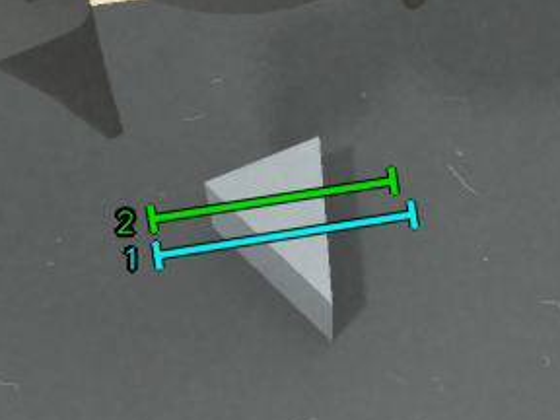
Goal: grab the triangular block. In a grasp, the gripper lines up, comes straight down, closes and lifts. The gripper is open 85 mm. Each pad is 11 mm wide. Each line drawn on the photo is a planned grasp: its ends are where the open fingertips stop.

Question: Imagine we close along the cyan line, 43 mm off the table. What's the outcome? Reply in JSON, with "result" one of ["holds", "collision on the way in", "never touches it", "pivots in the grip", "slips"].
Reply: {"result": "never touches it"}
